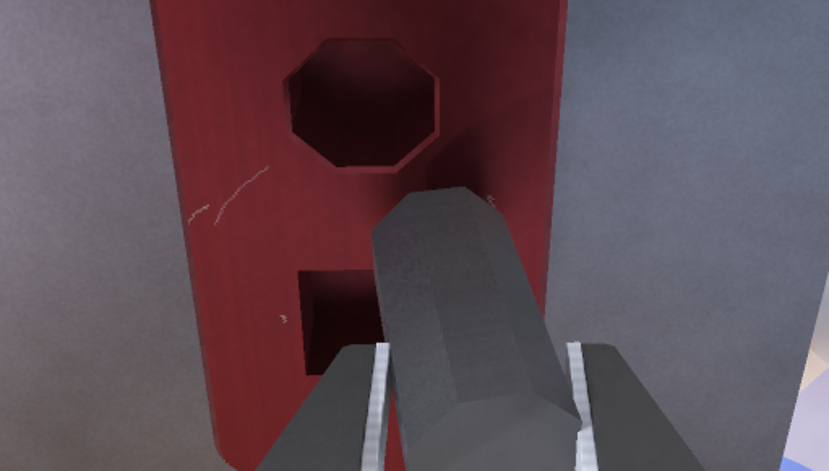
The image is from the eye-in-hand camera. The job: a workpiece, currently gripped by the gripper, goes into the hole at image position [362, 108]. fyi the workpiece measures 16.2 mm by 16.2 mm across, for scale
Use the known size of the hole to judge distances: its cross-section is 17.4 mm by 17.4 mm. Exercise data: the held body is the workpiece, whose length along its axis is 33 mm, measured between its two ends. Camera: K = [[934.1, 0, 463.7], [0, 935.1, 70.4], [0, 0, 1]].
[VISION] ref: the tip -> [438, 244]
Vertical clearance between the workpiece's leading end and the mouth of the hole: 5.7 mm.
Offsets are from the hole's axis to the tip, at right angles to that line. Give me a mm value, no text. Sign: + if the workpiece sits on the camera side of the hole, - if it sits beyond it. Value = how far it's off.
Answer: -15.7

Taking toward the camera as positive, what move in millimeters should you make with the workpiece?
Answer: 15.7 mm

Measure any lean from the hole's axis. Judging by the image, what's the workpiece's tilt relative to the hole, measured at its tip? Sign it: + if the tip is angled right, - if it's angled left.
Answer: -8°

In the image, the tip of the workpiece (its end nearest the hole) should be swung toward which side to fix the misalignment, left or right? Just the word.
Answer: right

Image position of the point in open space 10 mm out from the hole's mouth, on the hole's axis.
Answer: [357, 152]

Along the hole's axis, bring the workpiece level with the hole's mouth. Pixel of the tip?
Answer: [437, 216]

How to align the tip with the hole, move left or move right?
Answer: left

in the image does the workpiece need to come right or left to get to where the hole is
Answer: left
